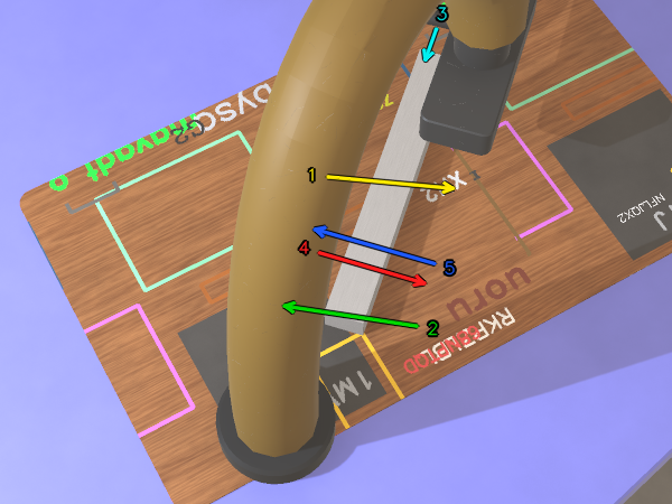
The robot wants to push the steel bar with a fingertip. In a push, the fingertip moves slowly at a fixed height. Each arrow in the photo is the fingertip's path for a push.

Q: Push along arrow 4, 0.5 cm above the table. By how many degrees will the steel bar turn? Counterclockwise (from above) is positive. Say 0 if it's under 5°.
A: 27
